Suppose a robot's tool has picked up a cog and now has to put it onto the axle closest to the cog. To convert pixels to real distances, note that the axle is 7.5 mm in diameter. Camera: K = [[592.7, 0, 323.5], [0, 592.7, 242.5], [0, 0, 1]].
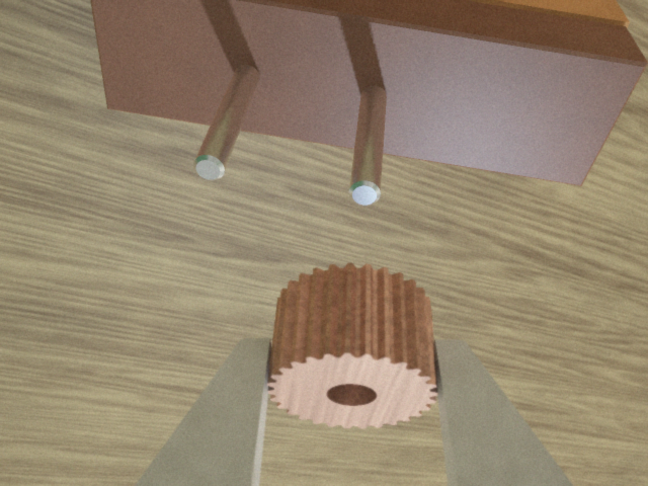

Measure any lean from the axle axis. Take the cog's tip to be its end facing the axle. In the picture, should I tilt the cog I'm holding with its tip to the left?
No
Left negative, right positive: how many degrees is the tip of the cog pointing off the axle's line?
-3°
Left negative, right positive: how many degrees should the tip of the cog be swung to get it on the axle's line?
3°
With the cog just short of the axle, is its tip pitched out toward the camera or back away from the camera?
Out toward the camera
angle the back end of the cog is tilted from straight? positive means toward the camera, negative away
-7°
